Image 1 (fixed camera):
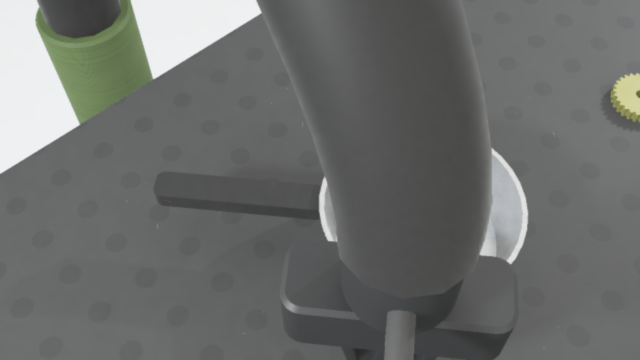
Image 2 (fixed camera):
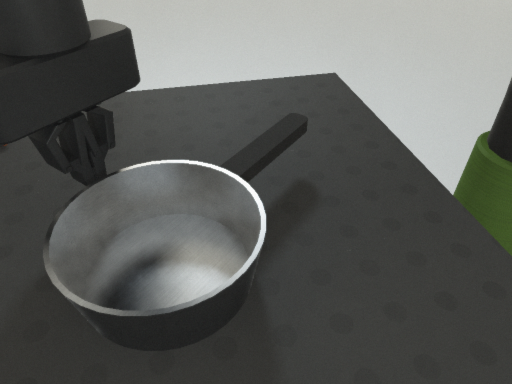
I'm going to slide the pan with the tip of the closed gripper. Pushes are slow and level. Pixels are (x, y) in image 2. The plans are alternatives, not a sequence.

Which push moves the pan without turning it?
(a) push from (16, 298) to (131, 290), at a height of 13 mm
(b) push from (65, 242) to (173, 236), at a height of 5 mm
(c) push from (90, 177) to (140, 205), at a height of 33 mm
(c)
